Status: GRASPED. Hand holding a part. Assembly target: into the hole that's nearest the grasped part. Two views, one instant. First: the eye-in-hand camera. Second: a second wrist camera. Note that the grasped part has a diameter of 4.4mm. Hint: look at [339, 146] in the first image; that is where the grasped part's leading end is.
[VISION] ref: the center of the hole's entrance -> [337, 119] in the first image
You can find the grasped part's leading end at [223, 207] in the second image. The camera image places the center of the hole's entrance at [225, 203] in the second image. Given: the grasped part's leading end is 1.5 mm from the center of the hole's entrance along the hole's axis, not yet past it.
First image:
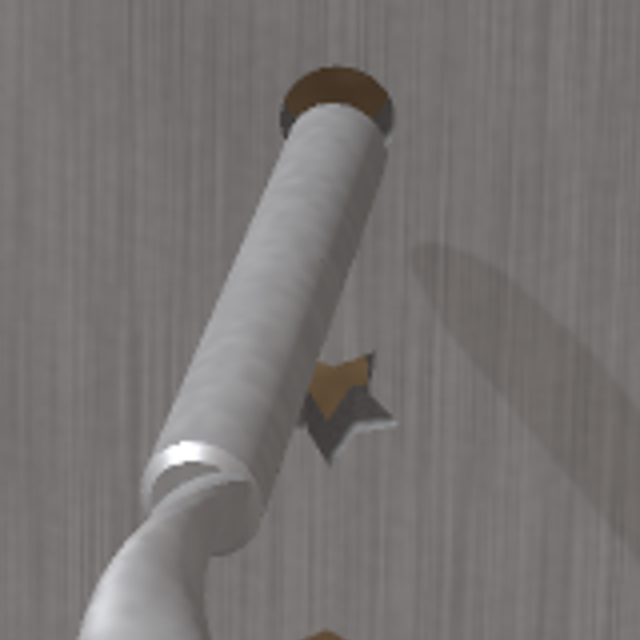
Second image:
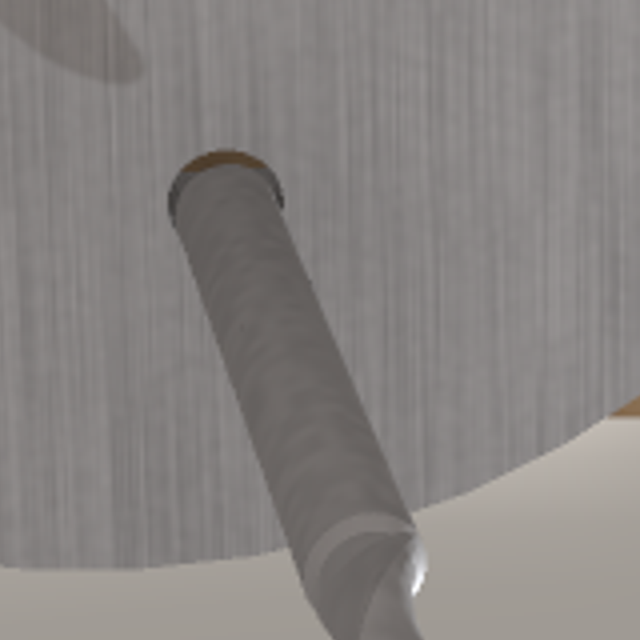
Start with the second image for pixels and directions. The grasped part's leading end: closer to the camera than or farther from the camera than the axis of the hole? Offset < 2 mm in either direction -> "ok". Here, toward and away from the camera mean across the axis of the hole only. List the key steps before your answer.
The second image: leading end at [223, 207], hole at [225, 203]
The first image: leading end at [339, 146], hole at [337, 119]
Let g be the gap along the axis, d the offset away from the second image's camera, and s the offset to the right in the second image
s ≈ -0.1 mm
In the second image it looks 0.1 mm out along the axis: 0.43 g + 0.9 d = 0.1
In the first image it looks 1.2 mm out along the axis: 0.43 g - 0.89 d - 0.17 s = 1.2
Solving: g = 1.5 mm, d = -0.6 mm
So: ok
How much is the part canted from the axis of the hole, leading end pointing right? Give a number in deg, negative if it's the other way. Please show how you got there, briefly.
Leading end at [223, 207]
30 mm back along its center line: [370, 584]
If it were straight, that would be at [195, 595]
The difference has a component of 173.8 px right
At about 29.25 px/mm, that's 173.8 / 29.25 = 5.9 mm
Its tail end leans asin(5.9 / 30) = 11° that way, so its leading end points left
So: -11
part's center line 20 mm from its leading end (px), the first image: [251, 371]
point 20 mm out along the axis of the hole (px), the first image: [355, 351]
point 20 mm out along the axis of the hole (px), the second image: [209, 437]
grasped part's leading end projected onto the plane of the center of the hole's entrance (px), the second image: [224, 191]
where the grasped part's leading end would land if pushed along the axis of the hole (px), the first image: [338, 131]
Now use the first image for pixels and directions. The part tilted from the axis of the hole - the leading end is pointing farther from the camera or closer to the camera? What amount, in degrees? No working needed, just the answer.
2° farther
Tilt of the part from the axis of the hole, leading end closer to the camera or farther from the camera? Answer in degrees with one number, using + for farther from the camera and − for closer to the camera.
2
